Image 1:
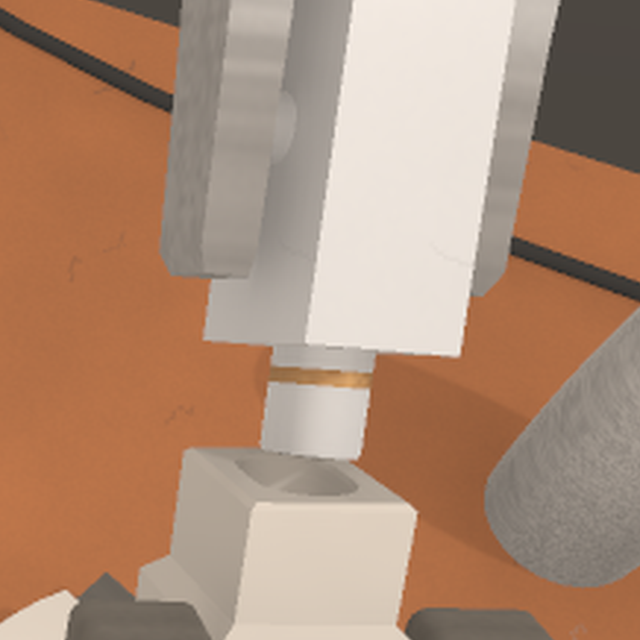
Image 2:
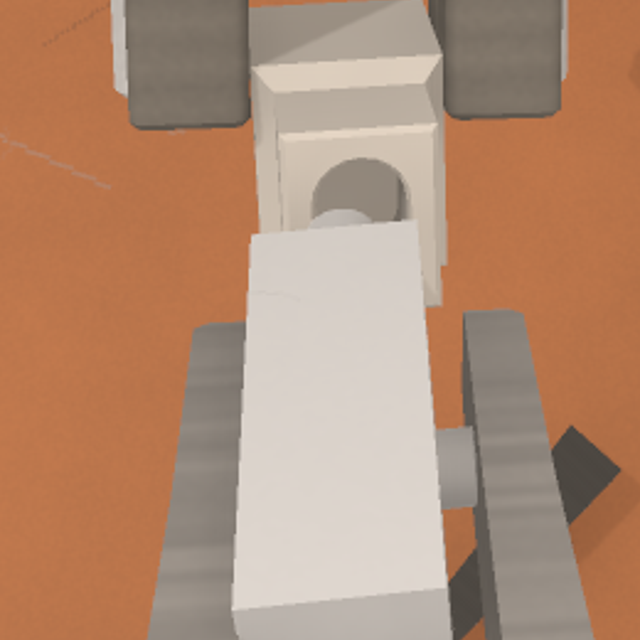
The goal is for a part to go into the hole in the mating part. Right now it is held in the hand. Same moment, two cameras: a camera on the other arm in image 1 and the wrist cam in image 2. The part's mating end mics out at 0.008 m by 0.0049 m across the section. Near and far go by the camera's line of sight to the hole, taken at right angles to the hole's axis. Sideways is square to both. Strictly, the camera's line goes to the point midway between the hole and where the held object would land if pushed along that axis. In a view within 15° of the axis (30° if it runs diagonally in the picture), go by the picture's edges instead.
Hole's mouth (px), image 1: (295, 474)
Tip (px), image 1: (308, 454)
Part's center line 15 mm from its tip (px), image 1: (342, 221)
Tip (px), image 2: (344, 254)
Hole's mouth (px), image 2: (362, 225)
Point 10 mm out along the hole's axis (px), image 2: (376, 294)
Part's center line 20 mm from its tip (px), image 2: (349, 474)
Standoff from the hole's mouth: 0.9 mm
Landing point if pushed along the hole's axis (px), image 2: (343, 248)
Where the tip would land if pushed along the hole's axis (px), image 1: (306, 467)

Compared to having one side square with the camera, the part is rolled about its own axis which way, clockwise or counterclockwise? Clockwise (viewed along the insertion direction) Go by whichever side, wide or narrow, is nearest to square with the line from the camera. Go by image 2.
Counterclockwise

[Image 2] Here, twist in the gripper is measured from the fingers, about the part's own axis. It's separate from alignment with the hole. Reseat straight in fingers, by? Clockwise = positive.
+4°

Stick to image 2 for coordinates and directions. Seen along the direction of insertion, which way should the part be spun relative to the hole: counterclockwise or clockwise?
It should be spun clockwise.

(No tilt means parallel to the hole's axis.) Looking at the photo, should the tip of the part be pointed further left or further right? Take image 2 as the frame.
It should be pointed further left.

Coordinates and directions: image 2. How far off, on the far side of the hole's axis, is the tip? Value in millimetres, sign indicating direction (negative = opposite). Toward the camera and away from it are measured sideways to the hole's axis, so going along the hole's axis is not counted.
1.5

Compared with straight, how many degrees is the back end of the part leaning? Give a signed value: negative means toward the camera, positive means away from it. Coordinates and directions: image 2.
+11°

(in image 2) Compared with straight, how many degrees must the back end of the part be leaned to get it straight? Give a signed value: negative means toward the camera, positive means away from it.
-11°

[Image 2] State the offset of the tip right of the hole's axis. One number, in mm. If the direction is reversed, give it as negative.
-1.5

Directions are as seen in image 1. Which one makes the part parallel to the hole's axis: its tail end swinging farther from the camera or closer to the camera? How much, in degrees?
12 deg closer

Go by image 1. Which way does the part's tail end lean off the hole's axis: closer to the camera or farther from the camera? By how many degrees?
12 deg farther
